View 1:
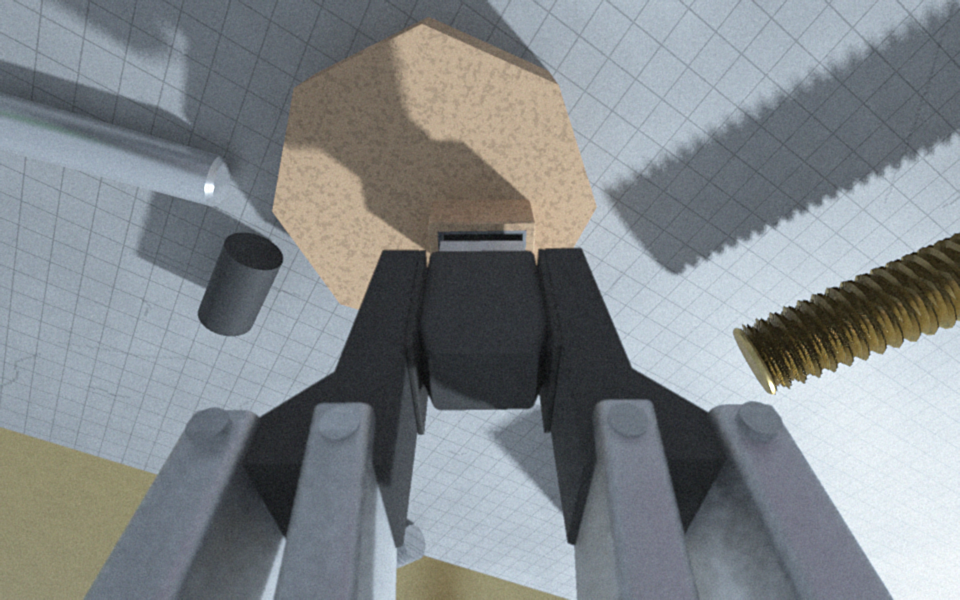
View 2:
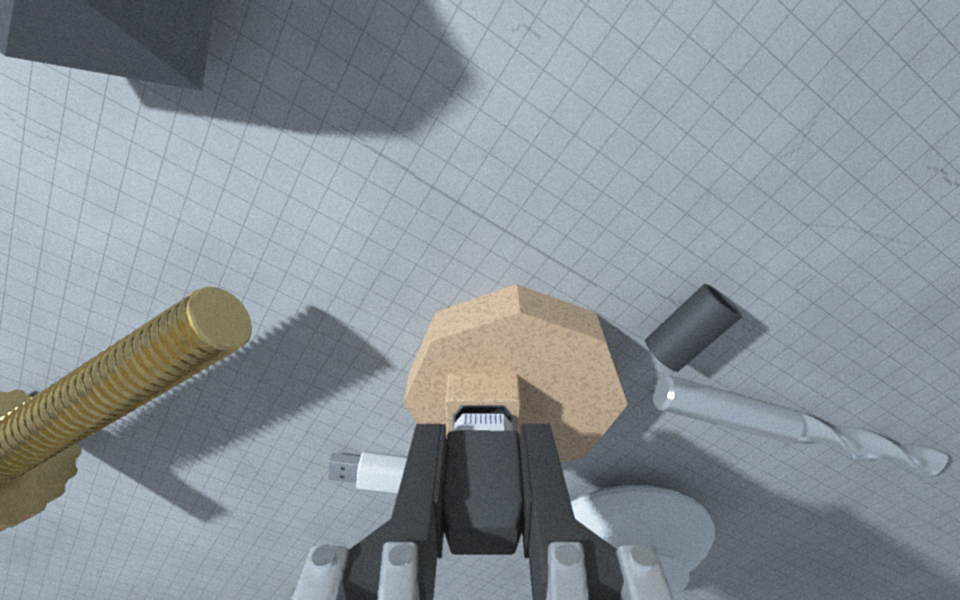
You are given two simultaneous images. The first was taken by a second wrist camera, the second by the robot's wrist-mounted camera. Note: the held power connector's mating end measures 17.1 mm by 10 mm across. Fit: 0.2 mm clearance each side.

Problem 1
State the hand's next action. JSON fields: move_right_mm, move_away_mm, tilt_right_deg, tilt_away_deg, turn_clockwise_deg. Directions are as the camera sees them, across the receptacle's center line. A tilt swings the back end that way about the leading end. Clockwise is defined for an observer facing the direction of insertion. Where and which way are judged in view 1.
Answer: {"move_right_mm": 0.0, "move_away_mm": 0.0, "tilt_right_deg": 0, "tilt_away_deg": 0, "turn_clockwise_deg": 0}
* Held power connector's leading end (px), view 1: [482, 261]
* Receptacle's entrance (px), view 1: [482, 255]
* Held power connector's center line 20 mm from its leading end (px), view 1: [482, 318]
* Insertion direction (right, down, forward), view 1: [-0.01, -0.56, 0.83]
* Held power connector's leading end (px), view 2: [483, 425]
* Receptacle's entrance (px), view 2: [483, 418]
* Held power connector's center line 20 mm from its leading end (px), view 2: [483, 482]
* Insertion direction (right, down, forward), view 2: [0.01, -0.54, 0.84]
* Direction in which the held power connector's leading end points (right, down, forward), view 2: [0.00, -0.54, 0.84]
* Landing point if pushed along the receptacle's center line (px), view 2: [483, 418]
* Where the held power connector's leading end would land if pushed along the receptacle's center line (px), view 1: [481, 255]
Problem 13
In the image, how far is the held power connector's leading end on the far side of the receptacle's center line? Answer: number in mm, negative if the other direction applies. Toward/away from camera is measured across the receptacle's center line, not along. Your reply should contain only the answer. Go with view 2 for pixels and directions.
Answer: 0
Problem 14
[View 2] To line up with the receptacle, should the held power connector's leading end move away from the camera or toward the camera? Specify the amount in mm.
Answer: 0 mm
